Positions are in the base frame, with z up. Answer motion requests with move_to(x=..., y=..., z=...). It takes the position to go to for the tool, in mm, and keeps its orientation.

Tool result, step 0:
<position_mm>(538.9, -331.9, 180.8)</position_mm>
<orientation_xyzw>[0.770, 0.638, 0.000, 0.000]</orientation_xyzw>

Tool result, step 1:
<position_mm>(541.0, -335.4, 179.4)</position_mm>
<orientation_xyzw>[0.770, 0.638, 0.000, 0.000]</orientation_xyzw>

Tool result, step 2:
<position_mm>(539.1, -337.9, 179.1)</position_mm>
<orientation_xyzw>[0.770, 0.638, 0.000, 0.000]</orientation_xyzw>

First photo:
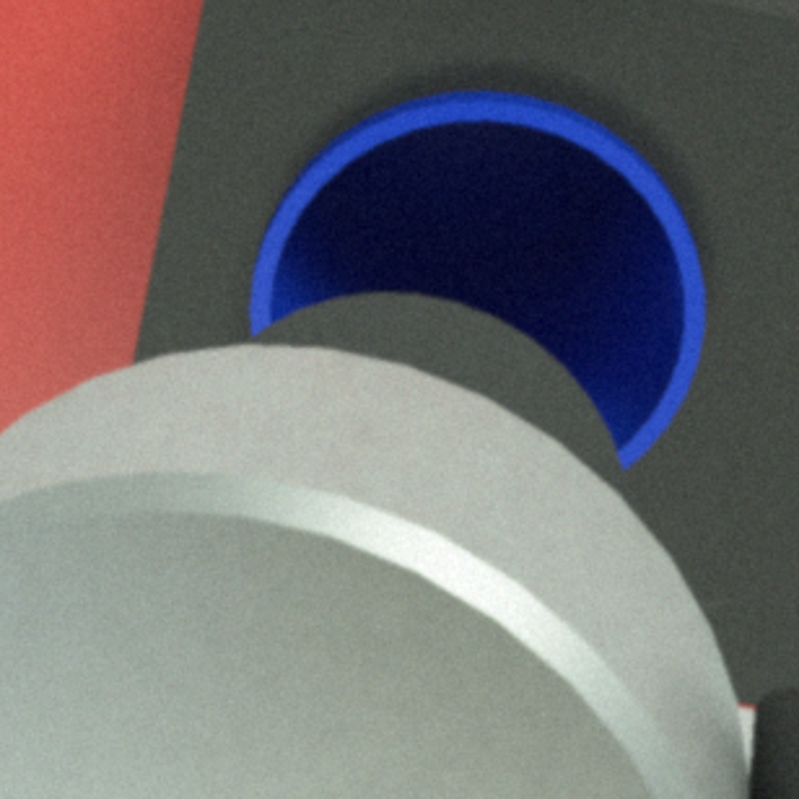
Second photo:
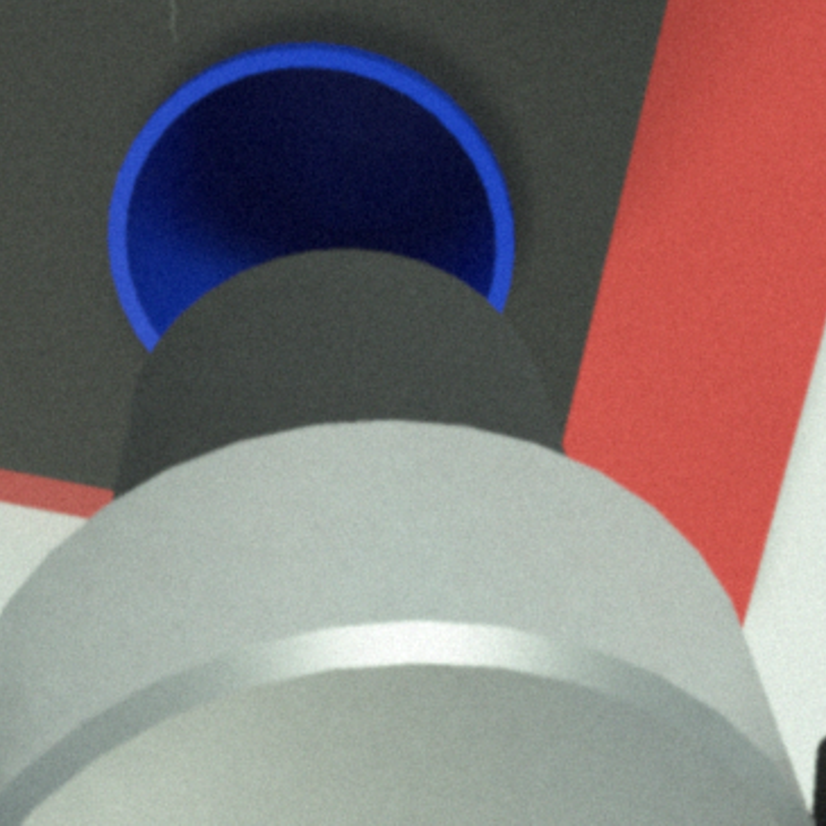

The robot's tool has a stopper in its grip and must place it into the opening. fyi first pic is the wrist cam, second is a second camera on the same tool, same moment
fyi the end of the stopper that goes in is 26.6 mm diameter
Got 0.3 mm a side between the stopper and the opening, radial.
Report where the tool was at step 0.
(538.9, -331.9, 180.8)
